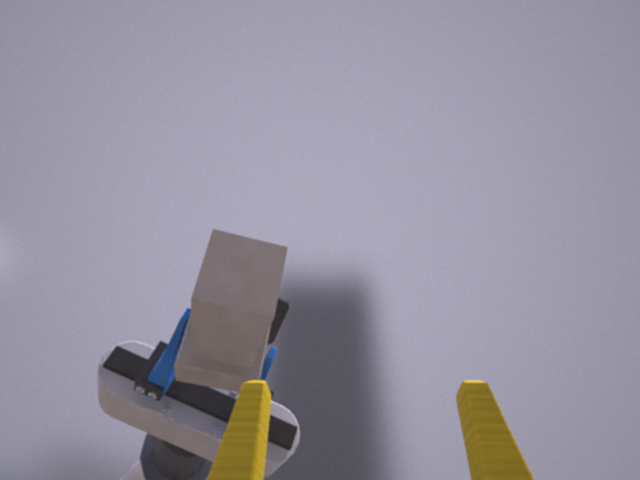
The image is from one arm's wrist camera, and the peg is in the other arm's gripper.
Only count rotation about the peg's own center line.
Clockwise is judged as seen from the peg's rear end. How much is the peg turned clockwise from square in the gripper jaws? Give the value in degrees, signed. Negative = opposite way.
12

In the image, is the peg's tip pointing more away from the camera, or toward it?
toward
